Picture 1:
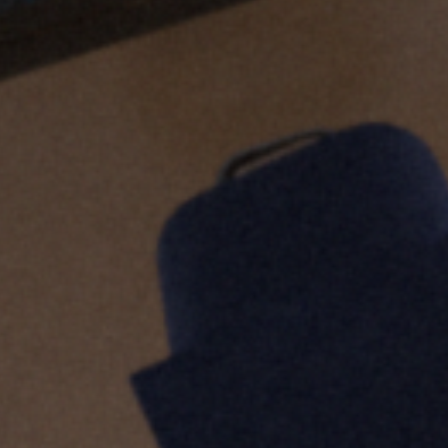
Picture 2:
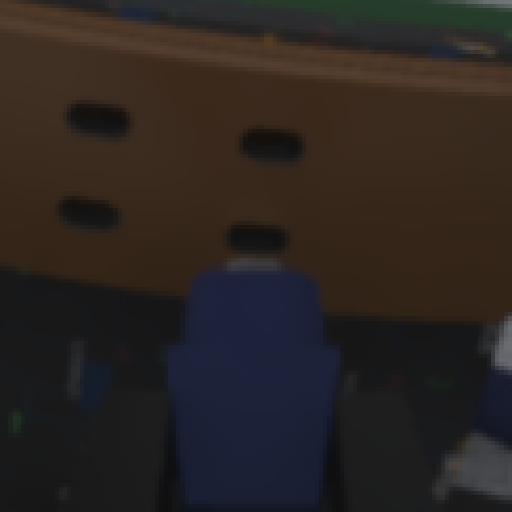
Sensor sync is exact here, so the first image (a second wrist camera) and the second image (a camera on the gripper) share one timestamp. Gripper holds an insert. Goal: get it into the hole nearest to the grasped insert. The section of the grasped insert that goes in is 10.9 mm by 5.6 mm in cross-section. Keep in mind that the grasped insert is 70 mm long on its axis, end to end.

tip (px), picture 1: [288, 179]
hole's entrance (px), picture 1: [287, 177]
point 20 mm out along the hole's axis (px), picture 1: [315, 277]
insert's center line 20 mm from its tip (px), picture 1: [317, 283]
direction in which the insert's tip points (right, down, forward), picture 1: [0.00, -0.42, 0.91]
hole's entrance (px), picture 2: [257, 239]
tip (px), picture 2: [254, 270]
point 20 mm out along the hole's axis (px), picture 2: [256, 292]
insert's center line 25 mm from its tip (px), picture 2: [253, 344]
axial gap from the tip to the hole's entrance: 7.2 mm
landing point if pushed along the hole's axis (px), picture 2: [254, 252]
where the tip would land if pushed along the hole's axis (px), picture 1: [278, 146]

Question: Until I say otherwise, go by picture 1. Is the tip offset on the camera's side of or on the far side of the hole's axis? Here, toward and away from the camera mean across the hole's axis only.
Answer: camera's side

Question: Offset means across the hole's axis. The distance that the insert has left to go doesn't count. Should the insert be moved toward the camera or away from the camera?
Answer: away from the camera

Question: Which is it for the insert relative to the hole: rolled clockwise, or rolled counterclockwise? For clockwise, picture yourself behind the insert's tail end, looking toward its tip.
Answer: counterclockwise

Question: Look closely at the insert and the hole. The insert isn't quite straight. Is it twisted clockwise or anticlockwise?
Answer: anticlockwise

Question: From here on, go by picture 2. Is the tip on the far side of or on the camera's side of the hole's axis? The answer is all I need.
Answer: far side
